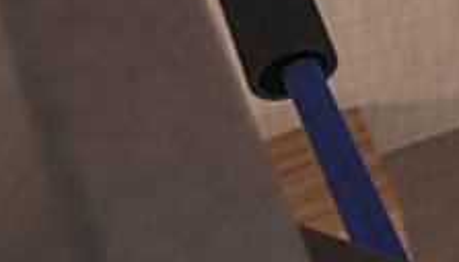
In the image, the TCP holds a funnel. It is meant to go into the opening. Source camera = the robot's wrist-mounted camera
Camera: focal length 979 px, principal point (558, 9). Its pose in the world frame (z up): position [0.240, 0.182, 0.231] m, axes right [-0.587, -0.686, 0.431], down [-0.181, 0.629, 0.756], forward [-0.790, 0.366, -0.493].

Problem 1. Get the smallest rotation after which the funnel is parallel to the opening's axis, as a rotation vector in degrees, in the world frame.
[2, 6, 0]

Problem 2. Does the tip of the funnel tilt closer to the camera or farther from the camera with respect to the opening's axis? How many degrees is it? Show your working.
If it were straight, the funnel would be seen about 57° from end-on
It's seen about 63° from end-on
Its rear end leans 63 - 57 = 6° farther from the camera, so its tip points closer to the camera
Answer: 6 degrees closer

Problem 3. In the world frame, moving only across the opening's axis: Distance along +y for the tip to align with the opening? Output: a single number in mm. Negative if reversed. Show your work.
Move right ≈ -0.9 mm, along [-0.67, -0.74, 0.00]
Move farther from the camera ≈ 1.0 mm, along [-0.74, 0.67, 0.00]
y: -0.9 × -0.74 + 1.0 × 0.67 = 1.3 mm
Answer: 1.3

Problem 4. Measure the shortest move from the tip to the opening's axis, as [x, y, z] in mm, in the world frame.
[-0.1, 1.4, 0.0]

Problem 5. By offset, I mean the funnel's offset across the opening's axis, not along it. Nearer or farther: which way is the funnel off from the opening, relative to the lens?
Nearer

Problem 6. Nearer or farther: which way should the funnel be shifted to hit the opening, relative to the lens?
Farther

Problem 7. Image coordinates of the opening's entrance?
(294, 73)

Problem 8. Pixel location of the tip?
(300, 69)

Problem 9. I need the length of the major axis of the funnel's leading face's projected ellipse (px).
38

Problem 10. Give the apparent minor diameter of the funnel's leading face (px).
17

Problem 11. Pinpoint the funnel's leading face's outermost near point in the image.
(297, 60)

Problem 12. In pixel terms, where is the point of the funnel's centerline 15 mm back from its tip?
(342, 165)

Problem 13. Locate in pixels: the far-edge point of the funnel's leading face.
(302, 76)

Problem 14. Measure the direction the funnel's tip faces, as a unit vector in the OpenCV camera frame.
[-0.46, -0.79, 0.40]

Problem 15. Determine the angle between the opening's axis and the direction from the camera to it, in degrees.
57

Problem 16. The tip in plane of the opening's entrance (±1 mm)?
Yes

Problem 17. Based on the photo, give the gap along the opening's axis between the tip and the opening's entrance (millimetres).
0.4

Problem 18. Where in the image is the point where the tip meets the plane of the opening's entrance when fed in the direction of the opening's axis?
(299, 67)
